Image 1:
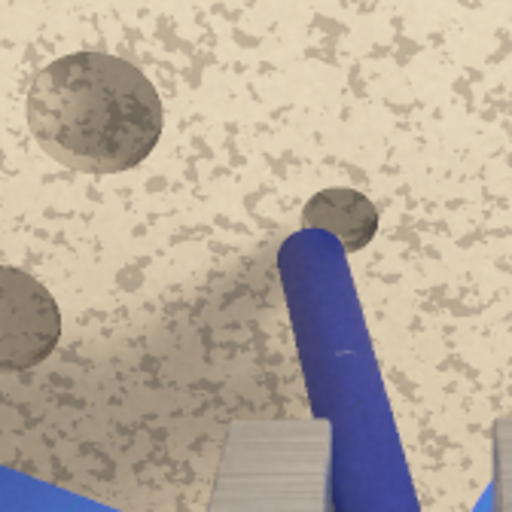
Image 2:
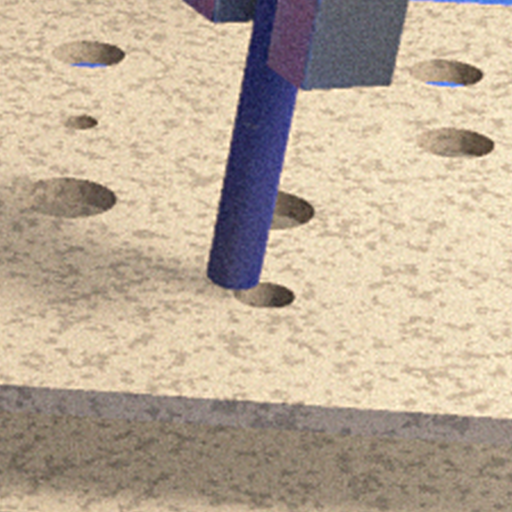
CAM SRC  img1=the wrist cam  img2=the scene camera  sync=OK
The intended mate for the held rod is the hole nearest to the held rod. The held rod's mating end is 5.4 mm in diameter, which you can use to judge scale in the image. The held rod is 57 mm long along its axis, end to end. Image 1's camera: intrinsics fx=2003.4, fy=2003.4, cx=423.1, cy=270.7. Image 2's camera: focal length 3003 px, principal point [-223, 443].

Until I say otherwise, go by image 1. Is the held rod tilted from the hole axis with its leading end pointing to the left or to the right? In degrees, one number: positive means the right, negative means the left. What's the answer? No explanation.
-9

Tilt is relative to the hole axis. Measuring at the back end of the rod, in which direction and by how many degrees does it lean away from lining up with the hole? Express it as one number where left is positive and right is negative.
-9°

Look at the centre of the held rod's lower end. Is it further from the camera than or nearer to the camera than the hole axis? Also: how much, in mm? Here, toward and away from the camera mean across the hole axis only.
further, 2.6 mm

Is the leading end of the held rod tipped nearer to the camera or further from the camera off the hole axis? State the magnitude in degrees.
further, 2°

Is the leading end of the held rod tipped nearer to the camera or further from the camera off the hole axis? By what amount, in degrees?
further, 2°
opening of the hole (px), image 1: [339, 221]
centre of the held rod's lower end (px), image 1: [311, 258]
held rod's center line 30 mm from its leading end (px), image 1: [369, 478]
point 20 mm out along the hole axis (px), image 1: [332, 361]
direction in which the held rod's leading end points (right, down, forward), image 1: [-0.18, -0.49, 0.85]
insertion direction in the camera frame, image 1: [-0.01, -0.51, 0.86]
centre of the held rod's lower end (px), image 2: [233, 275]
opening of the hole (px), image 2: [264, 295]
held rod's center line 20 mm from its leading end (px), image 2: [266, 102]
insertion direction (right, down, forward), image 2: [0.00, 0.87, 0.48]
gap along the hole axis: 1.6 mm
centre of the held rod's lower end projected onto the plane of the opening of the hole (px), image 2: [231, 289]
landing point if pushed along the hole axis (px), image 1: [311, 248]

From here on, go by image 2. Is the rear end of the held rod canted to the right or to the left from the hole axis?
right

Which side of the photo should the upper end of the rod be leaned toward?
The left.
